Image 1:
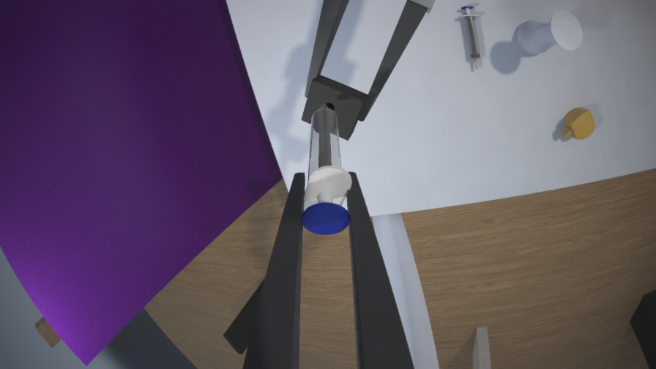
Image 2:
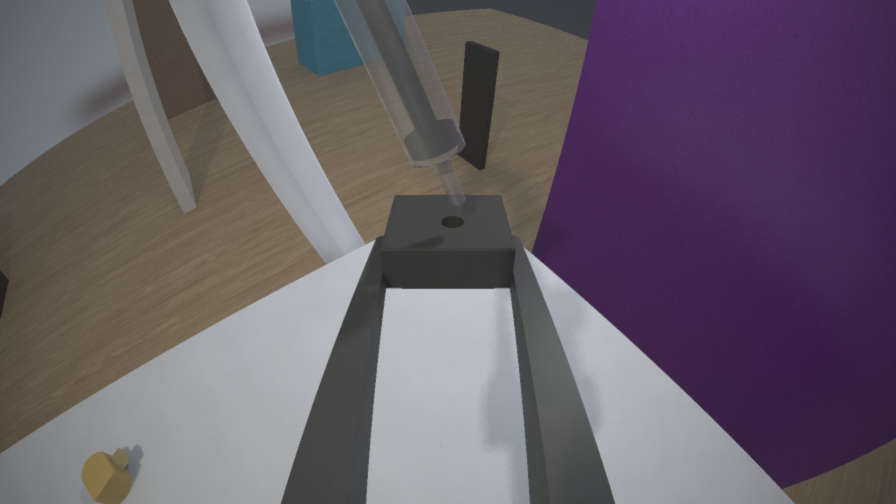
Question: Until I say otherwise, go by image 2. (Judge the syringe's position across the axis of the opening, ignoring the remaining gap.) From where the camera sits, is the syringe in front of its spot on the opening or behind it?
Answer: in front
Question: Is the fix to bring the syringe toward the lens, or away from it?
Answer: Away from the lens, 4 mm.
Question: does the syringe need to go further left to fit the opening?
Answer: yes
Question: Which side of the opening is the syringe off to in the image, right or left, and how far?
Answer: Right, 2 mm
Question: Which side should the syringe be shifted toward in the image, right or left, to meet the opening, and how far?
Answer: Left, 2 mm
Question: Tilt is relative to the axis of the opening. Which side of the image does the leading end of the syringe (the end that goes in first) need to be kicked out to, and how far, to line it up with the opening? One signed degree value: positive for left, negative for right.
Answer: 21°
